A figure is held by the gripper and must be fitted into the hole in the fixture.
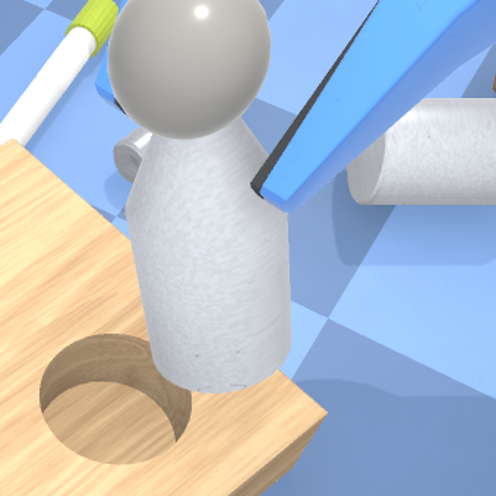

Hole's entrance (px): (115, 396)
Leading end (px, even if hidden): (220, 345)
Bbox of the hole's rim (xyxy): [39, 333, 191, 464]
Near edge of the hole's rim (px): (94, 461)
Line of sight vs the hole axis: 31°
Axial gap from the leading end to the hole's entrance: 13 mm
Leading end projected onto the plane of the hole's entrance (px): (206, 382)
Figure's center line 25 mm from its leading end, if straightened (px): (254, 256)
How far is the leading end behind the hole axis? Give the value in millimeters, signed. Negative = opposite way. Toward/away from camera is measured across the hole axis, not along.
9
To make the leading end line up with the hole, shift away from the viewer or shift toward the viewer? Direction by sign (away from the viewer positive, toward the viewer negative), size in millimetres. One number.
-9
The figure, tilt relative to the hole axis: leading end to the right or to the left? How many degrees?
Right, 19°
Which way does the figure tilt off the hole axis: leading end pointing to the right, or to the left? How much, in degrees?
Right, 19°
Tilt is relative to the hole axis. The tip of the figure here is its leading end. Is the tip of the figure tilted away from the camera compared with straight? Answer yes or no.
no
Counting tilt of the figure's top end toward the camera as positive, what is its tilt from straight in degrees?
-9°
